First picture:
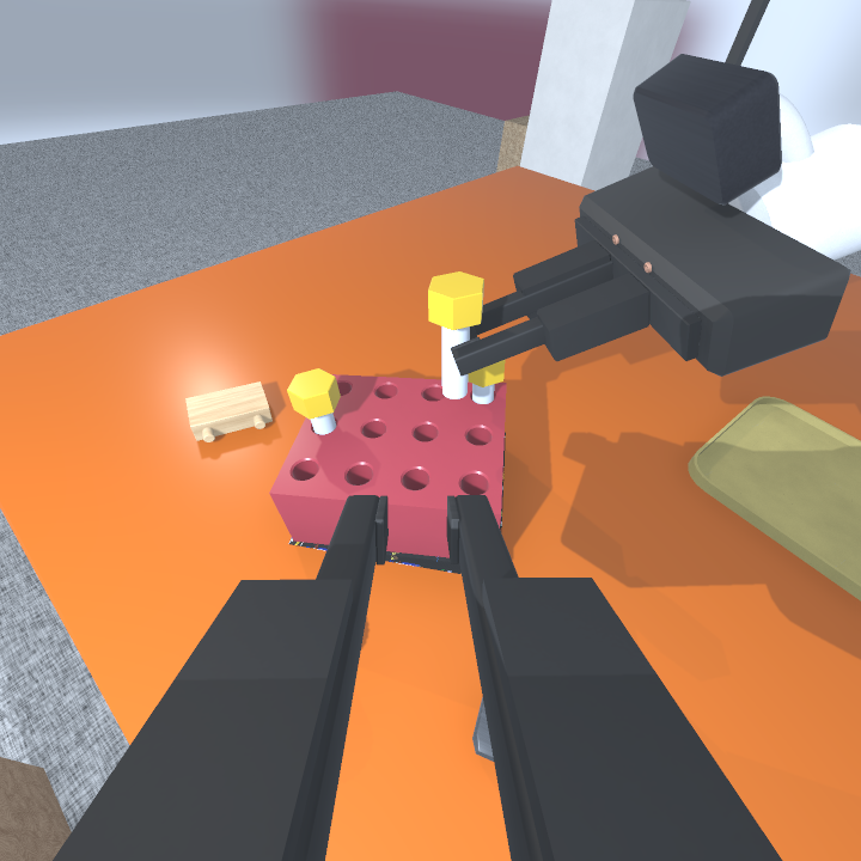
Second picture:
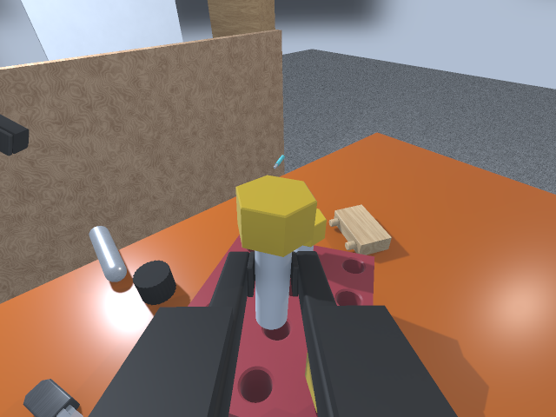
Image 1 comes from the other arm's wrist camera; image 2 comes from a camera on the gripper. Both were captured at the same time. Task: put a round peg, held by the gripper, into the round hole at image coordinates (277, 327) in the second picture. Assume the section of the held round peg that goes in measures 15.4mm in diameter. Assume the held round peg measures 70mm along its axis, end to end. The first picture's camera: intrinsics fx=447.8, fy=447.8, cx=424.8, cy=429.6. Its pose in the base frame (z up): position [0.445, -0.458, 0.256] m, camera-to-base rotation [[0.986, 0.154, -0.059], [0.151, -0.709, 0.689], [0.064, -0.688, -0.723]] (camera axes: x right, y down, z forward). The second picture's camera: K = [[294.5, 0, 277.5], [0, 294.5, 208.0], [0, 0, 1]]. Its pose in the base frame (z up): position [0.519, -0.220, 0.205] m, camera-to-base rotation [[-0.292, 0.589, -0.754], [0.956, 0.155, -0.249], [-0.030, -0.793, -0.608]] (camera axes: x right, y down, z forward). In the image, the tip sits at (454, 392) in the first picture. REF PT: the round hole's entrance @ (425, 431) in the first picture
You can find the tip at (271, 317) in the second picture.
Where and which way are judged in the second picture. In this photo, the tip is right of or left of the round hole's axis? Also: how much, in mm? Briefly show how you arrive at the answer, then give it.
Tip at (271, 317), round hole at (277, 327)
Gap along the axis ≈ 33.0 mm
Pushed straight in, it lands at (271, 357)
Its miss has a component of 5.3 px left
Scale that way ≈ 1.73 px/mm
Offset = 5.3 / 1.73 = 3.1 mm
Final answer: 3.1 mm left

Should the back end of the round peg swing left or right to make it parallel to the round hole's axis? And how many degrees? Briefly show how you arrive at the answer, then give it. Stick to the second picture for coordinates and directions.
Tip at (271, 317)
50 mm back along its center line: (273, 236)
If it were straight, that would be at (270, 233)
The difference has a component of 3.0 px right
At about 2.49 px/mm, that's 3.0 / 2.49 = 1.2 mm
Its back end leans asin(1.2 / 50) = 1° that way, so its tip points left
Final answer: 1 degree left

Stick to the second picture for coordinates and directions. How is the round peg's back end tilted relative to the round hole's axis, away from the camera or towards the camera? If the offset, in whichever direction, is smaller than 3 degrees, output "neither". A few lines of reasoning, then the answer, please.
Tip at (271, 317)
50 mm back along its center line: (273, 236)
If it were straight, that would be at (270, 233)
The difference has a component of 2.5 px towards the camera
At about 1.45 px/mm, that's 2.5 / 1.45 = 1.7 mm
Its back end leans asin(1.7 / 50) = 2° that way, so its tip points away from the camera
Final answer: neither

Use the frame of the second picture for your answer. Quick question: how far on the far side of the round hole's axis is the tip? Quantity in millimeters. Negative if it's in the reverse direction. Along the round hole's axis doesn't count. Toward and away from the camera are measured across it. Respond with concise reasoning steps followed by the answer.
The second picture: tip at (271, 317), round hole at (277, 327)
The first picture: tip at (454, 392), round hole at (425, 431)
Let g be the gap along the axis, d the offset away from the second picture's camera, and s the offset to the right in the second picture
s ≈ -3.0 mm
In the second picture it looks 4.6 mm out along the axis: 0.61 g + 0.79 d + 0.01 s = 4.6
In the first picture it looks 19.8 mm across the axis (right is positive): -1.0 d - 0.09 s = 19.8
Solving: g = 32.9 mm, d = -19.5 mm
Final answer: -19.5

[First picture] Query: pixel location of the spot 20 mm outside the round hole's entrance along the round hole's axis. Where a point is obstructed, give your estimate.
(423, 409)

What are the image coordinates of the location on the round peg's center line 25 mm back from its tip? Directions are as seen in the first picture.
(455, 358)

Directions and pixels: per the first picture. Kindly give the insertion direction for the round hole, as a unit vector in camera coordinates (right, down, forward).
[0.06, 0.70, 0.71]

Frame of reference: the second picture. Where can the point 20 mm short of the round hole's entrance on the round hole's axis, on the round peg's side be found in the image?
(277, 304)

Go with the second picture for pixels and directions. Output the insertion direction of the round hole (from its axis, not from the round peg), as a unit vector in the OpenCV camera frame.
[-0.01, 0.86, 0.51]

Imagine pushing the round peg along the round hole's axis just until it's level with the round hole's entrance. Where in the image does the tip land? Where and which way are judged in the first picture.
(455, 430)

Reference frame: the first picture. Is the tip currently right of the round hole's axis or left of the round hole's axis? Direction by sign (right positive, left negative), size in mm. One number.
19.8
